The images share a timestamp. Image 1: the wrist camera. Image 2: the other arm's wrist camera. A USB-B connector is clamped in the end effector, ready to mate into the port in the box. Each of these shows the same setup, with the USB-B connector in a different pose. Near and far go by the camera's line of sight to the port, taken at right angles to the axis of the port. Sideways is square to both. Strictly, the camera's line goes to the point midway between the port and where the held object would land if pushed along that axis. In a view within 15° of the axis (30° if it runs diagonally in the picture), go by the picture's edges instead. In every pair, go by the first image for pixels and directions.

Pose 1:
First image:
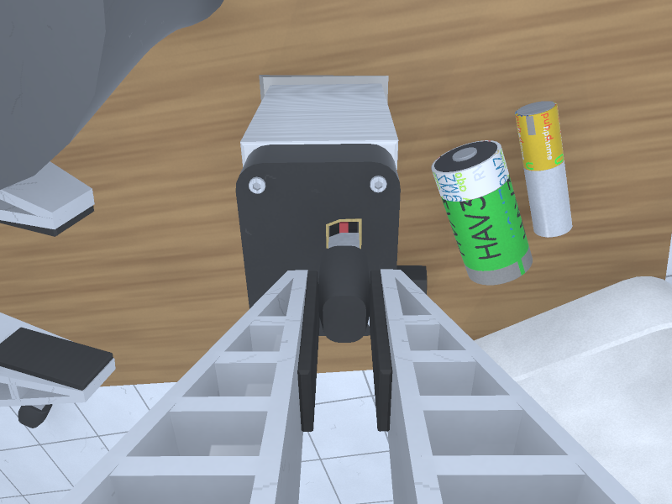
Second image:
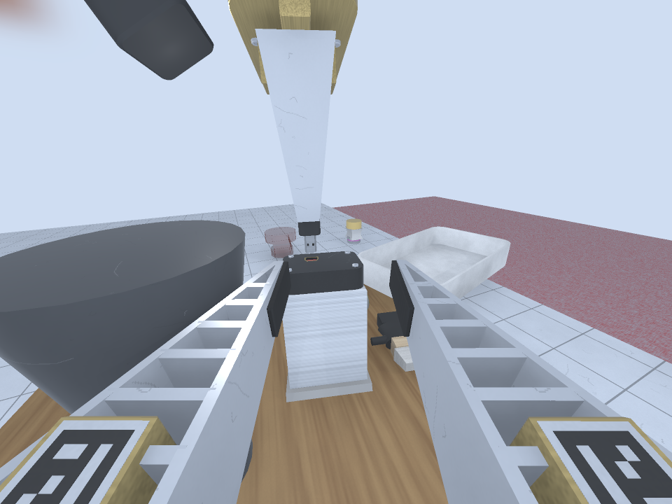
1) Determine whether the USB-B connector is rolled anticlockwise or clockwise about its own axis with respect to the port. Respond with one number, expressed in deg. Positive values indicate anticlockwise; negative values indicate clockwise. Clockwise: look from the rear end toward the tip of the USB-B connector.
0.0

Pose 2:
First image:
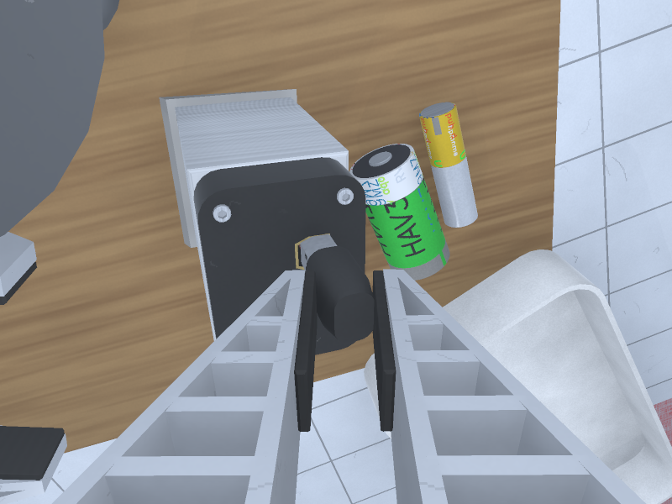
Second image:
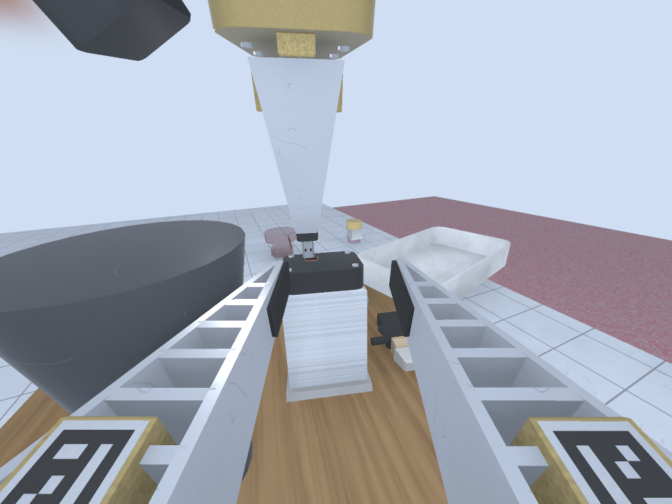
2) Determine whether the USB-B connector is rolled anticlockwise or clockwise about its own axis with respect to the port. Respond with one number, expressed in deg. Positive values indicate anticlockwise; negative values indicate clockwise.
0.0

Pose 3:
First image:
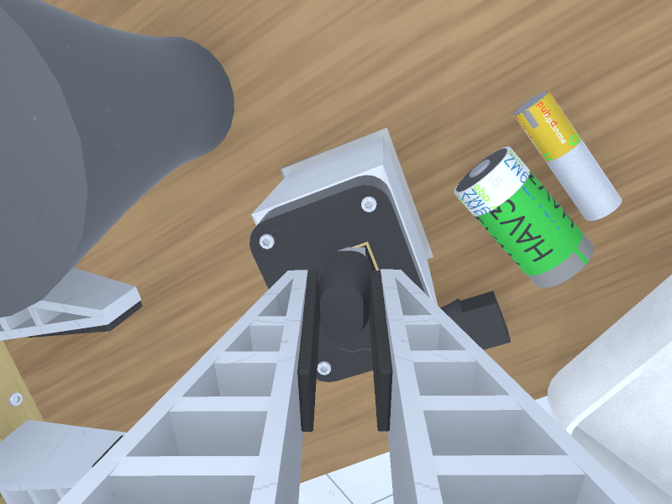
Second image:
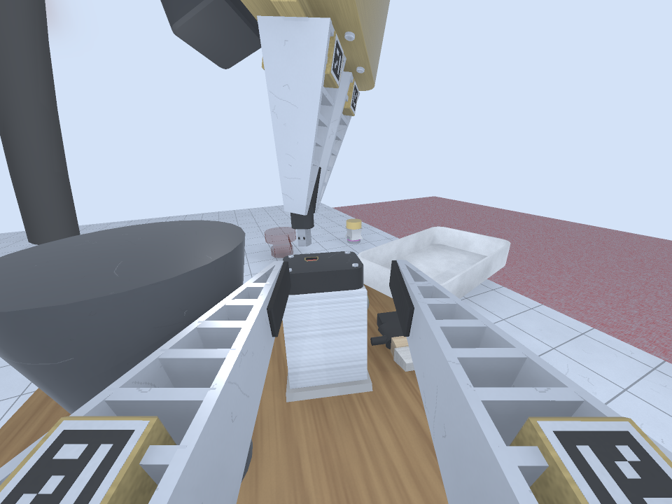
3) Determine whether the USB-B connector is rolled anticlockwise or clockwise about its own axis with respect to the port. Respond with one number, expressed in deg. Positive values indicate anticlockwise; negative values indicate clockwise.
-21.4
